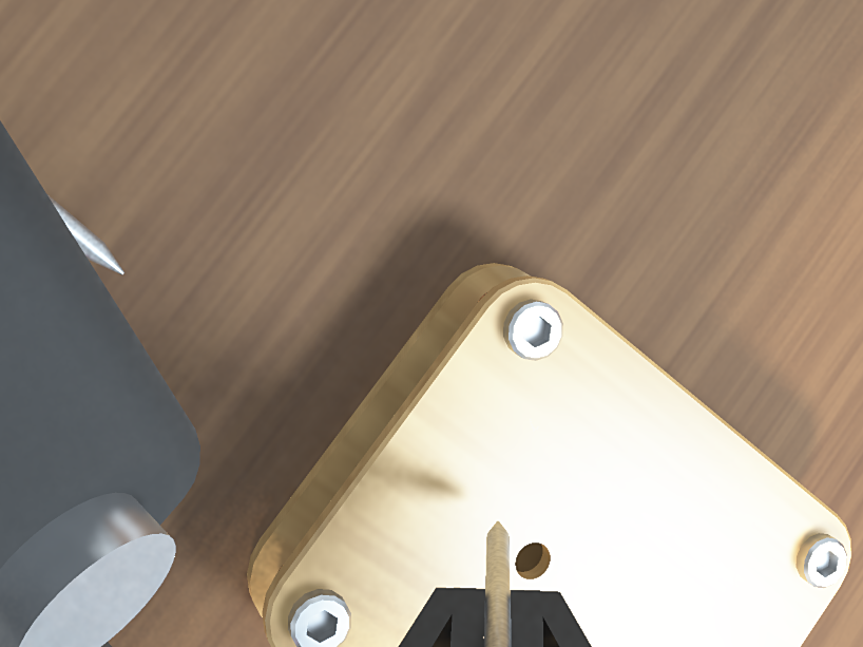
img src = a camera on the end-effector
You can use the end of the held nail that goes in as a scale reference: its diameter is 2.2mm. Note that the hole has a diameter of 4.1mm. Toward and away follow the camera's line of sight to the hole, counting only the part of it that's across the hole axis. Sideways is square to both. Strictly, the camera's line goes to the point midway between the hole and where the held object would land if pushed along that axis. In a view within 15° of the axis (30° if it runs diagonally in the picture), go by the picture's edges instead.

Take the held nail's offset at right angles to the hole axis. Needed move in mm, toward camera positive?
-8 mm

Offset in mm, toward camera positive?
8 mm

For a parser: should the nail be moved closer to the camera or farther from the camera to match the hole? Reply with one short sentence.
It should be moved farther from the camera.

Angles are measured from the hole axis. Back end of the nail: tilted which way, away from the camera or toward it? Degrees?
Toward the camera, 12°

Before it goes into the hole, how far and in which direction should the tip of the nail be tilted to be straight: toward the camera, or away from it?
12° toward the camera

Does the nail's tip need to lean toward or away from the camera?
It needs to lean toward the camera.

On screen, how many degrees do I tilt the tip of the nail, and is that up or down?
18°, down

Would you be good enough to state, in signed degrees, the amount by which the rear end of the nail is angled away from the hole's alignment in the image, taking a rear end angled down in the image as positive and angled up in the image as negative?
+18°

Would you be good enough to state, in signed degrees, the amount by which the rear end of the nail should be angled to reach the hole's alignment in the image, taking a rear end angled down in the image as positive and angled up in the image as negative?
-18°
